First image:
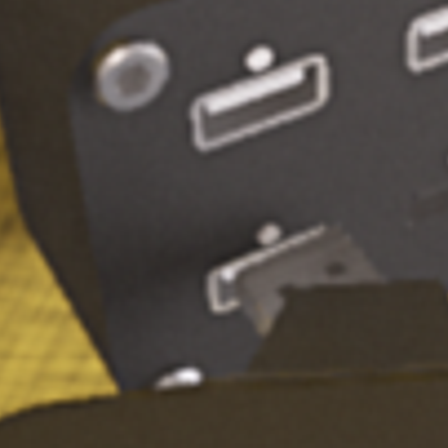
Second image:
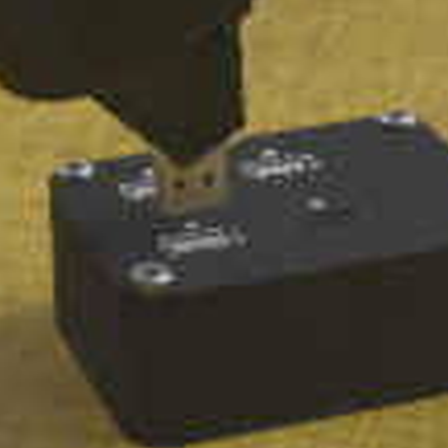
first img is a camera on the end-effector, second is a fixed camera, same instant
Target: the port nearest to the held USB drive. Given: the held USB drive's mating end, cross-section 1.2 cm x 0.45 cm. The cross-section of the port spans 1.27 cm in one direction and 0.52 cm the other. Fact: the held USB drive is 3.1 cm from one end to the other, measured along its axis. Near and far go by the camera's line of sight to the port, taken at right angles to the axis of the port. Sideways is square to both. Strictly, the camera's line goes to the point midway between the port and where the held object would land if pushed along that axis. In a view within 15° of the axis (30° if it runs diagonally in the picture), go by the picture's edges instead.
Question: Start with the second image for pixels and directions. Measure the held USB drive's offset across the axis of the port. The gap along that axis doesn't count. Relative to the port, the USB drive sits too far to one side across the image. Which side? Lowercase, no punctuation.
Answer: left
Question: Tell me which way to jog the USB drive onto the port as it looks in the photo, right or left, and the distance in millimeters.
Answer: Right, 2 millimeters
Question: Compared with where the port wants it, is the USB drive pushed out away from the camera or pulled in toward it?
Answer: Pushed out
